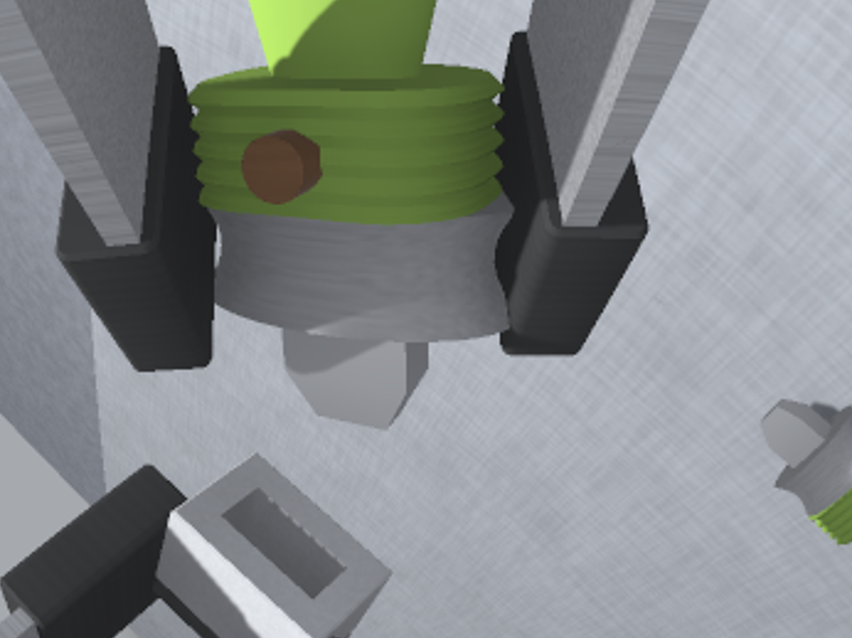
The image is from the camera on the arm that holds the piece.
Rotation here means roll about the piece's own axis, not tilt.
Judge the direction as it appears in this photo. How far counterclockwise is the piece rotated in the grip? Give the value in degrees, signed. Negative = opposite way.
-27
